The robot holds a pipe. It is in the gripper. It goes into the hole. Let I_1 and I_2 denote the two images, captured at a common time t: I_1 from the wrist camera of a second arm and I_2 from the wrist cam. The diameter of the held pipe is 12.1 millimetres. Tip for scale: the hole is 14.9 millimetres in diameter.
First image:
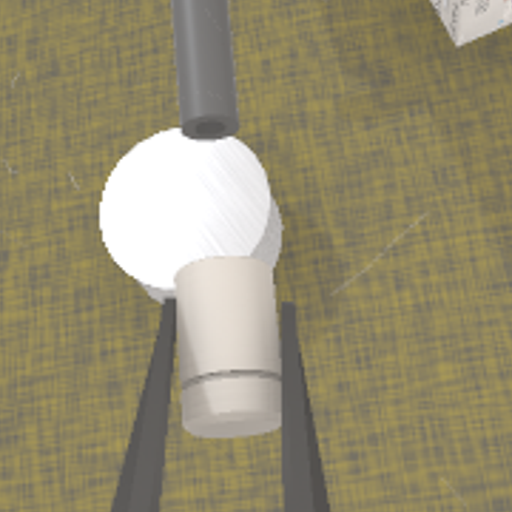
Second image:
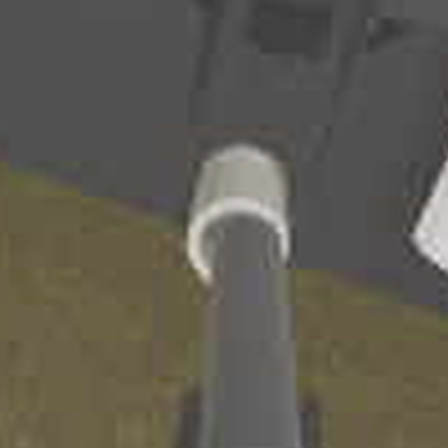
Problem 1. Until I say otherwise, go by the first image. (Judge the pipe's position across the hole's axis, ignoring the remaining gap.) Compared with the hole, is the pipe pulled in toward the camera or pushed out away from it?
Pulled in
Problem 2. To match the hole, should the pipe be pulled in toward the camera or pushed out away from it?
Pushed out
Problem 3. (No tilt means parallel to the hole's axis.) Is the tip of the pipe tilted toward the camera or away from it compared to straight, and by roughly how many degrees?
Away from the camera, 6.2°
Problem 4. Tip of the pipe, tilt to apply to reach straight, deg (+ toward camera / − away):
6.2°
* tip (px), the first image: (210, 128)
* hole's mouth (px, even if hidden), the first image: (223, 273)
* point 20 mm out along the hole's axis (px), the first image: (215, 186)
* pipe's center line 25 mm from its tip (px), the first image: (201, 18)
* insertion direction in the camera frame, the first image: [0.08, 0.93, -0.35]
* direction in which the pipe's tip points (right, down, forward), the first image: [0.08, 0.97, -0.24]
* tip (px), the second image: (247, 248)
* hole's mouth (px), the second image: (237, 246)
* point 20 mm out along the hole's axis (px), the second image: (234, 289)
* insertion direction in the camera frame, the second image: [0.03, -0.48, 0.88]
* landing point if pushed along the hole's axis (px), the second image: (249, 191)
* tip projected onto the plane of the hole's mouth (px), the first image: (219, 251)
